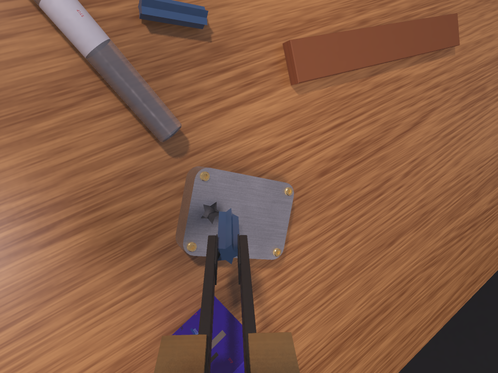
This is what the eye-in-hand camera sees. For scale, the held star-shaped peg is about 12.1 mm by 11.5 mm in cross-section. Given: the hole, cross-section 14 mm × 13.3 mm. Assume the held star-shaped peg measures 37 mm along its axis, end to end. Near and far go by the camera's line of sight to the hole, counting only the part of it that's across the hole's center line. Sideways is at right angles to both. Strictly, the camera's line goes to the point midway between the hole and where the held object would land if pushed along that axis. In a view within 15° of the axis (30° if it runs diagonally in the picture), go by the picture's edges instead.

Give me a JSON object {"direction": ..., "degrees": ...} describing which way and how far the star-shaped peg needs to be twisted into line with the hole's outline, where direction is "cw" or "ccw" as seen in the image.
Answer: {"direction": "cw", "degrees": 15}
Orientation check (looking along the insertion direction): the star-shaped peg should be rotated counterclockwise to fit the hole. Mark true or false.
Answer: False
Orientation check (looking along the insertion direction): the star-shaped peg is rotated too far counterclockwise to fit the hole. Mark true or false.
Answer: True
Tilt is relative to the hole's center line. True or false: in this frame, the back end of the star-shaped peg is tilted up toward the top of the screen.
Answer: False
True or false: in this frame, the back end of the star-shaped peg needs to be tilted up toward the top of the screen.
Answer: True
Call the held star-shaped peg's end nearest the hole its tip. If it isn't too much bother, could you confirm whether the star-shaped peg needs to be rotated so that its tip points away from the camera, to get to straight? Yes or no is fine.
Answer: No
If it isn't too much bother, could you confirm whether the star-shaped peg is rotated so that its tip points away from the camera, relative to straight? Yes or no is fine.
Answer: Yes
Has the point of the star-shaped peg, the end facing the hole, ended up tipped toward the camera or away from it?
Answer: Away from it
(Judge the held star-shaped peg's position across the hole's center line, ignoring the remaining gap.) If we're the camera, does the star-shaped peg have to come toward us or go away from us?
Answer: toward us
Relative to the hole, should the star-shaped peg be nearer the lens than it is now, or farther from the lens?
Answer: Nearer
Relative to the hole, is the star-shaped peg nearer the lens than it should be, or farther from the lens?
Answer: Farther
